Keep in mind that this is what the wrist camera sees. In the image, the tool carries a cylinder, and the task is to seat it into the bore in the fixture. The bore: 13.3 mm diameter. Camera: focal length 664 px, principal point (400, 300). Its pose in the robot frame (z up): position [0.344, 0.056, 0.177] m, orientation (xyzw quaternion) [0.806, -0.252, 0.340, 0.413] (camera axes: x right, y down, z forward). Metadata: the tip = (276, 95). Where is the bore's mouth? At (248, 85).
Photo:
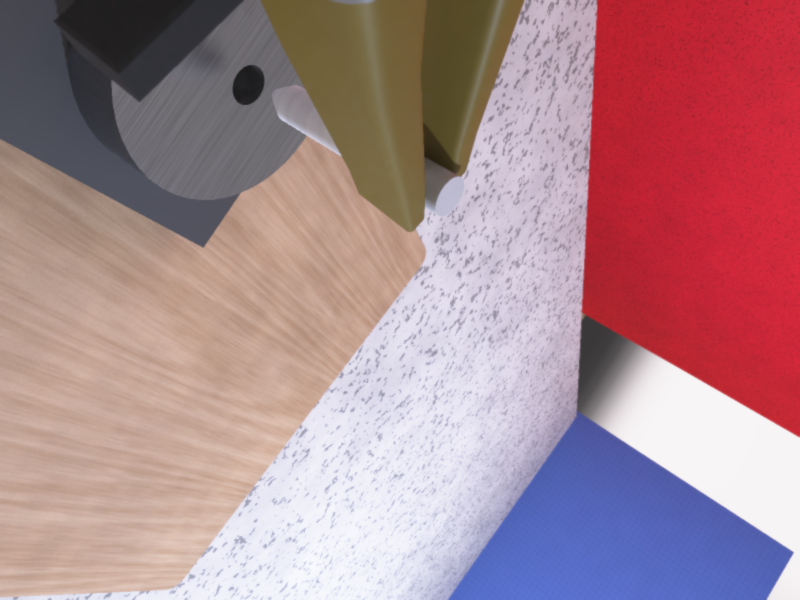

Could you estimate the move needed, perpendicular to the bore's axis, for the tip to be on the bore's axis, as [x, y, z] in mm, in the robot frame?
[0.0, -2.6, 0.0]
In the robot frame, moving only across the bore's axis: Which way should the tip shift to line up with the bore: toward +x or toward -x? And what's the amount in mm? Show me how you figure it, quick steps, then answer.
Move toward the bottom of the picture ≈ 1.4 mm, along [-0.84, -0.55, 0.00]
Move away from the viewer ≈ 2.1 mm, along [0.55, -0.84, 0.00]
x: 1.4 × -0.84 + 2.1 × 0.55 = 0.0 mm
Final answer: 0.0 mm
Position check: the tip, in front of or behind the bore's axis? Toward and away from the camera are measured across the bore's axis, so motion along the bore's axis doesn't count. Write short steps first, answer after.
Tip at (276, 95), bore at (248, 85)
Gap along the axis ≈ 14.5 mm
Pushed straight in, it lands at (246, 78)
Its miss has a component of 4.9 px toward the viewer
Scale that way ≈ 2.32 px/mm
Offset = 4.9 / 2.32 = 2.1 mm
Final answer: in front
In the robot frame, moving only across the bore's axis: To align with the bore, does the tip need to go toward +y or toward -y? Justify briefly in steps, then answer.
Move toward the bottom of the picture ≈ 1.4 mm, along [-0.84, -0.55, 0.00]
Move away from the viewer ≈ 2.1 mm, along [0.55, -0.84, 0.00]
y: 1.4 × -0.55 + 2.1 × -0.84 = -2.5 mm
Final answer: -y
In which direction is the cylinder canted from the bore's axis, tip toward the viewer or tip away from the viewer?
away
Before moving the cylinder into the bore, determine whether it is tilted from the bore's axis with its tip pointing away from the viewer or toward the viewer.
away
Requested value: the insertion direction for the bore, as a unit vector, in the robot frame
[0.00, 0.00, -1.00]
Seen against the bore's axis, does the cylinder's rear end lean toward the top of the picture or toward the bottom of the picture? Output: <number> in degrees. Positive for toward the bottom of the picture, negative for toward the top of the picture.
+2
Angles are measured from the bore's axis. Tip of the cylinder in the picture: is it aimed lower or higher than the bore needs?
higher
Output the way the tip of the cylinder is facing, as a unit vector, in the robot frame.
[0.04, -0.01, -1.00]
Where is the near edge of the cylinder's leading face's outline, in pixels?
(272, 92)
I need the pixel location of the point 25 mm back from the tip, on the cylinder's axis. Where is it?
(331, 126)
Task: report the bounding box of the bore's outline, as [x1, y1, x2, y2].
[232, 64, 264, 105]
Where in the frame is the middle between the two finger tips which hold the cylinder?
(412, 179)
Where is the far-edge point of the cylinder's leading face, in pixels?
(280, 97)
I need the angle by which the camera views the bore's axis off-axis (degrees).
45 degrees
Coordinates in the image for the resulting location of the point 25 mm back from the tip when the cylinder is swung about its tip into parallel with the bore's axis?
(333, 125)
